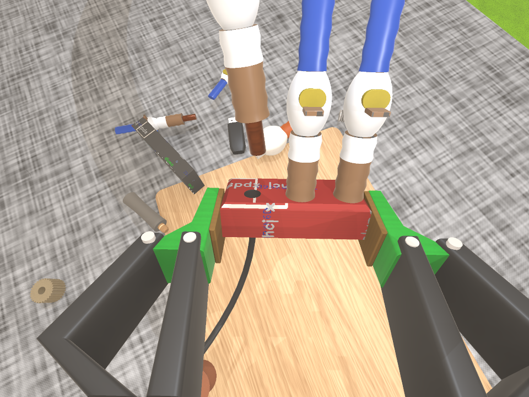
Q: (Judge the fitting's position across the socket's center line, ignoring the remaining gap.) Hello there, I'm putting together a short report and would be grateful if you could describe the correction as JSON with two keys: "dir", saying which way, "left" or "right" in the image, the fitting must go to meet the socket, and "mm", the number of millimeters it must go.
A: {"dir": "left", "mm": 2.6}

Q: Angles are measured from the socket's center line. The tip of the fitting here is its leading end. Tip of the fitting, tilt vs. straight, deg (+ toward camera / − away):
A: -7°

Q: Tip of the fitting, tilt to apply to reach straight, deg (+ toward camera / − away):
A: 7°

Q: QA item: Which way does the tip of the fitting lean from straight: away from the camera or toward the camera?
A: The tip leans 7° away from the camera.

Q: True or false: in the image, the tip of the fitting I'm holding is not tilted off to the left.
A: True
